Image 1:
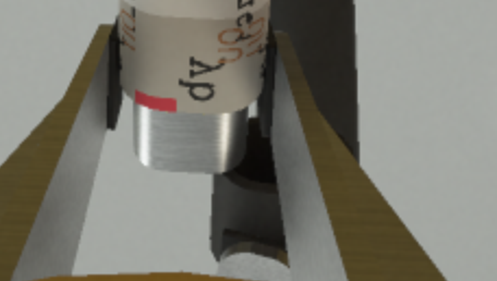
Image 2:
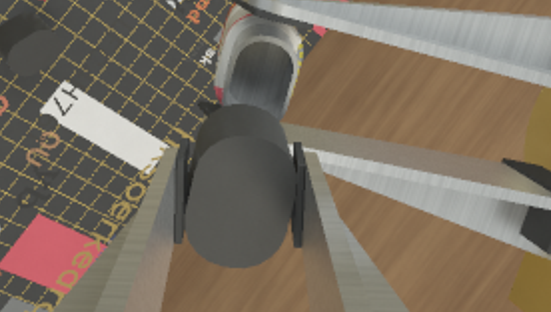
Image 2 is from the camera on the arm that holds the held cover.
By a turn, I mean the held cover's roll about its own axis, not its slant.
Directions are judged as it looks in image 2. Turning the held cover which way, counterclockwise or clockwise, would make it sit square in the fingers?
counterclockwise
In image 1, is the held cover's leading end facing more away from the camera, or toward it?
toward
